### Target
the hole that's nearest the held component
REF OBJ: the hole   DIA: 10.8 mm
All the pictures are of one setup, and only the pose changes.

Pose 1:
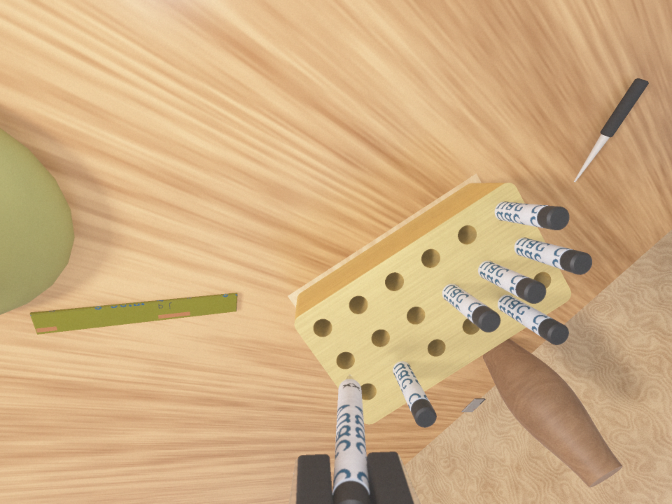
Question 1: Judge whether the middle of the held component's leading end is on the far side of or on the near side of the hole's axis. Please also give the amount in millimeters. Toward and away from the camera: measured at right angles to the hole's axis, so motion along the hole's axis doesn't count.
Near side, 5.9 mm
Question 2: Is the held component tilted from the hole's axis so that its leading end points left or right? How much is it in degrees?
Right, 4.7°
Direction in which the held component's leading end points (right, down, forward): [0.03, -0.08, 1.00]

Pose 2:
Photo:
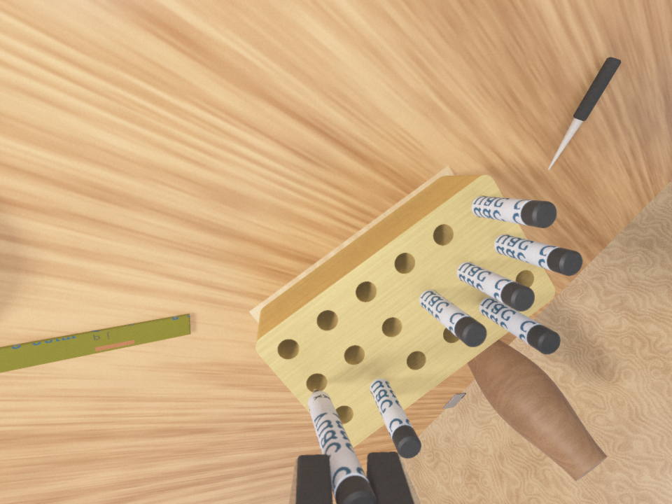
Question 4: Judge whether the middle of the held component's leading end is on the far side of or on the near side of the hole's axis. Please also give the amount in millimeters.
0.0 mm
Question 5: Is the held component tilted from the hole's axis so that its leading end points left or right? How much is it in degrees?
Left, 3.8°
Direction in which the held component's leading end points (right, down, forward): [-0.19, 0.02, 0.98]
